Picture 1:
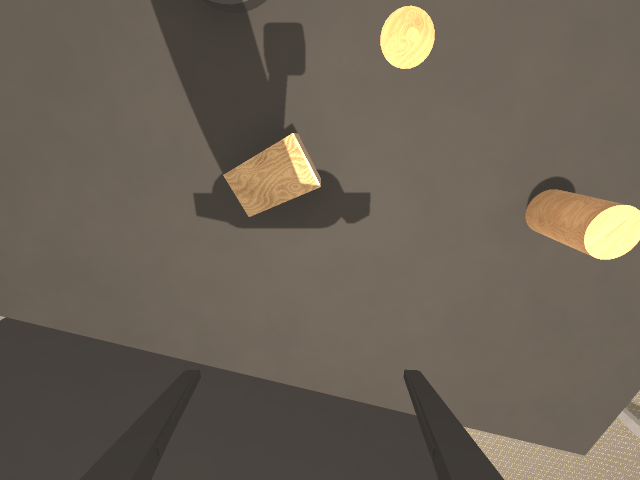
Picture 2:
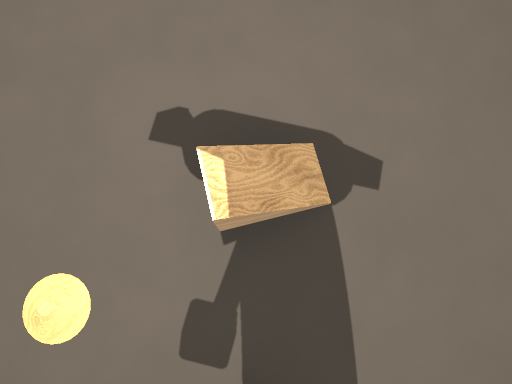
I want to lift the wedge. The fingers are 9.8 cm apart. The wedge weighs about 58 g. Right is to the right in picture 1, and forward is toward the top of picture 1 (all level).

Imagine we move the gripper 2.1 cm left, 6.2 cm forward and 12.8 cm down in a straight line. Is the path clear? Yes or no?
Yes
